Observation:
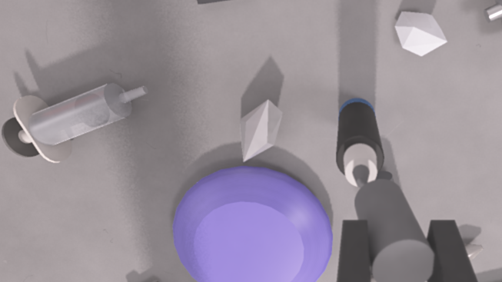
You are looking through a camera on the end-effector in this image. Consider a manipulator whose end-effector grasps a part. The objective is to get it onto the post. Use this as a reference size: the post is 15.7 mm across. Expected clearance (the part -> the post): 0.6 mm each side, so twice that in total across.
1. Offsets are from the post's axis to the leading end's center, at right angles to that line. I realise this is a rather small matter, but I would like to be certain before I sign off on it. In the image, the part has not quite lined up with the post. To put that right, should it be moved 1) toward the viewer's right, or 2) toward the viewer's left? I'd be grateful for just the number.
2
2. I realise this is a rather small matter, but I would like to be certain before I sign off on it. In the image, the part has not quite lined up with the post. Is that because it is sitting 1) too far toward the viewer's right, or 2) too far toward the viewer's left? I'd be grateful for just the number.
1
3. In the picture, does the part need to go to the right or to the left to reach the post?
It needs to go to the left.
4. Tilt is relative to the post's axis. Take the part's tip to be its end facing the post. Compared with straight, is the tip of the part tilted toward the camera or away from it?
The tip is tilted 4° toward the camera.
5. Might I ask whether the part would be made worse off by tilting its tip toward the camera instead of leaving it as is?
Yes
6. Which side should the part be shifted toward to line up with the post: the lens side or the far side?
the lens side
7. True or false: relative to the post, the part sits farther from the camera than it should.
True
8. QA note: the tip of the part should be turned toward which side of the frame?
Right
